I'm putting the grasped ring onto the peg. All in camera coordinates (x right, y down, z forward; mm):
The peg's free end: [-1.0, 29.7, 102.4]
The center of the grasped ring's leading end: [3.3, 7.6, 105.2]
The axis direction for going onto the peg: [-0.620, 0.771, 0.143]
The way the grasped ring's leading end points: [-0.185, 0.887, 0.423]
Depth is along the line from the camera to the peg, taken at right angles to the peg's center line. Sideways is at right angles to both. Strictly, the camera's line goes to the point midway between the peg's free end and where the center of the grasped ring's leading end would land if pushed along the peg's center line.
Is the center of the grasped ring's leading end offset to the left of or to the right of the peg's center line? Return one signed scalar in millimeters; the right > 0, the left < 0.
-11.2

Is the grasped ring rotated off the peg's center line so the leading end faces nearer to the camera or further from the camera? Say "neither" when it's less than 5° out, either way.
further

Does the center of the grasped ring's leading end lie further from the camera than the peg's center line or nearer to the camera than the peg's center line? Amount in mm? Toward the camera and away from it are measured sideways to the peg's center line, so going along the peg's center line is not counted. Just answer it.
further, 4.3 mm

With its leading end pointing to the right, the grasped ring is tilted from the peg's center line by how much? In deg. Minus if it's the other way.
22
